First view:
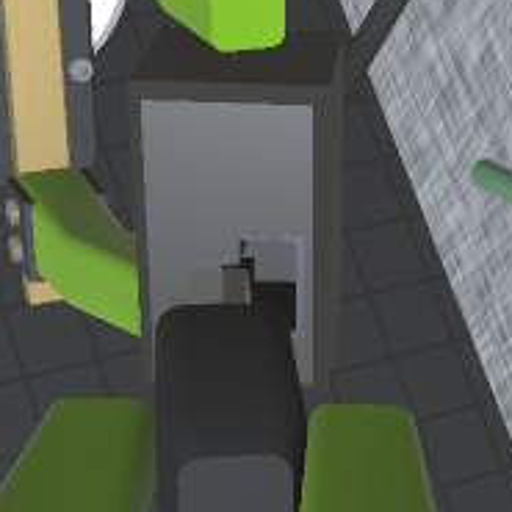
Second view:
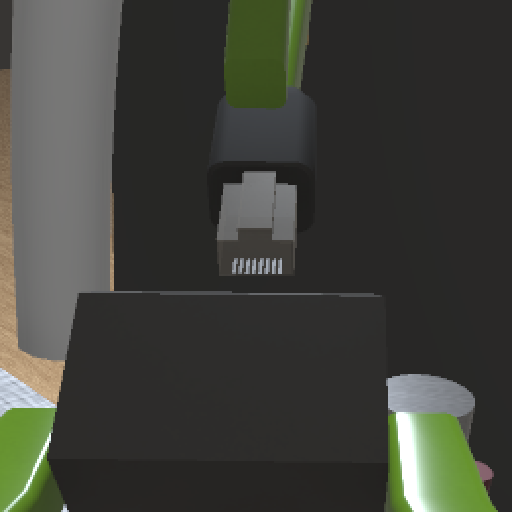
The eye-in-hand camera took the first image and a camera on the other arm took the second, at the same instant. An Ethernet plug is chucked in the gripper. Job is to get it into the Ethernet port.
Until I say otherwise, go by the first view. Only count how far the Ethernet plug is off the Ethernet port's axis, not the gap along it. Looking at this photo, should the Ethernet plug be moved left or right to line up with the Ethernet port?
It should be moved right.

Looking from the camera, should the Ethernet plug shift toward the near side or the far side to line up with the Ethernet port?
Far side

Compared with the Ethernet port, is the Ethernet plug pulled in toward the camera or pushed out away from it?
Pulled in

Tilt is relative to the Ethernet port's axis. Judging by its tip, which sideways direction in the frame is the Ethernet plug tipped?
Left

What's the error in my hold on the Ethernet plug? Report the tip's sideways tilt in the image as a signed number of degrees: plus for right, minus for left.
-10°

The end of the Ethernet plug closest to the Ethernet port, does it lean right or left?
It leans left.
